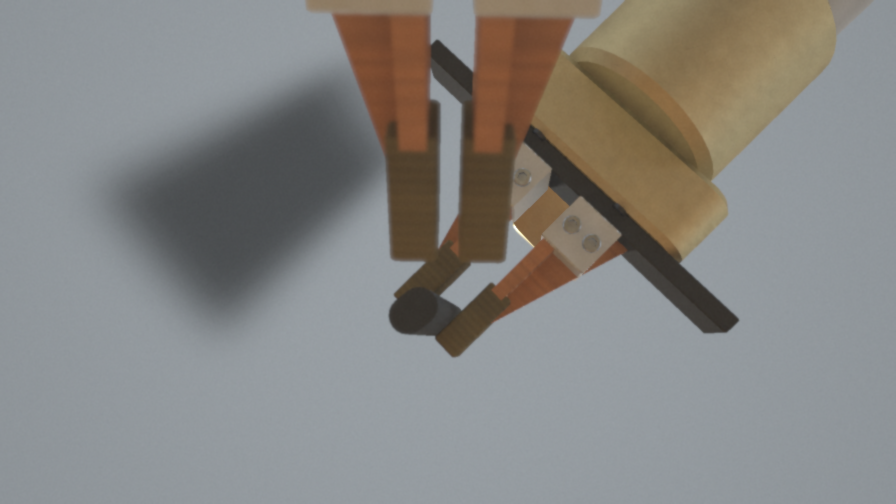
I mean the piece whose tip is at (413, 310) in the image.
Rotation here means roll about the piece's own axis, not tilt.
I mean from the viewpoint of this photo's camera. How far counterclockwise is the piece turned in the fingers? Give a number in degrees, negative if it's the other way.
-6

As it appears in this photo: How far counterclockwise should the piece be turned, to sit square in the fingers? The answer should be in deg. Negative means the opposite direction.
+6
